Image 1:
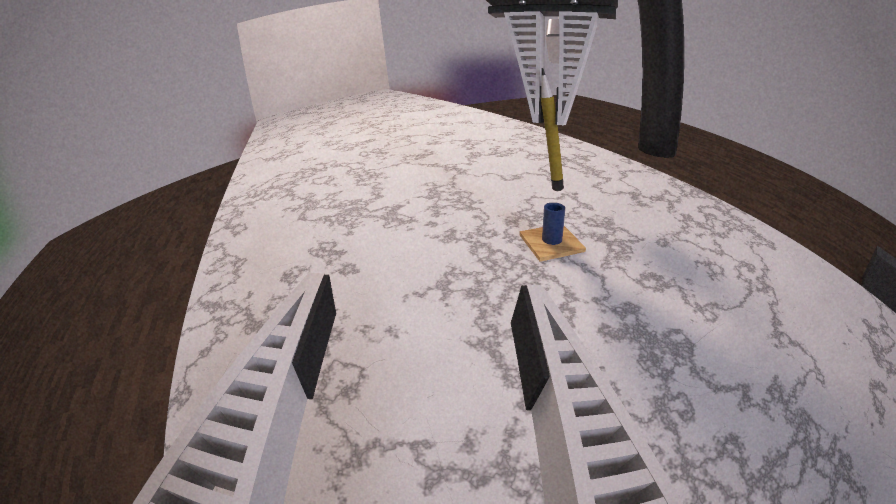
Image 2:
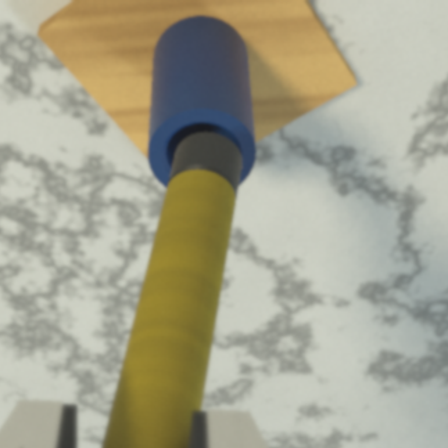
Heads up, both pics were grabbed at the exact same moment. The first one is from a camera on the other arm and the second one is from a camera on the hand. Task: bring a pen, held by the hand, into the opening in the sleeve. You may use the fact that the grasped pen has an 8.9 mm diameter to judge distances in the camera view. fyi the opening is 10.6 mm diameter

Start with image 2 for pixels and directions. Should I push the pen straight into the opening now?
Not yet. Swing the pen's rear end 8° right, pivoting on its leading end. Shift the pen 0.0011 m left and 0.0077 m to the far side. Then push it straight in.
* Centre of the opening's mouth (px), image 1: (554, 207)
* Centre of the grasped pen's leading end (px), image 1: (558, 189)
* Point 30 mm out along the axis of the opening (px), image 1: (557, 168)
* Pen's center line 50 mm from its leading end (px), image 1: (550, 122)
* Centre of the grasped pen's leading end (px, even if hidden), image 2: (209, 156)
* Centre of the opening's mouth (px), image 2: (201, 155)
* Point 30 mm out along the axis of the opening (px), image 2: (203, 299)
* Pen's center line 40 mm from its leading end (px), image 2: (159, 393)
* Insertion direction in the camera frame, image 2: [0.02, -0.73, 0.68]
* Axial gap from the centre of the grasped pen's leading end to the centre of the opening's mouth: 0.0109 m
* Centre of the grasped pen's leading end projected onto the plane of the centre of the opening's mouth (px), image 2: (208, 110)
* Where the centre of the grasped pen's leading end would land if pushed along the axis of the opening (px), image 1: (557, 202)
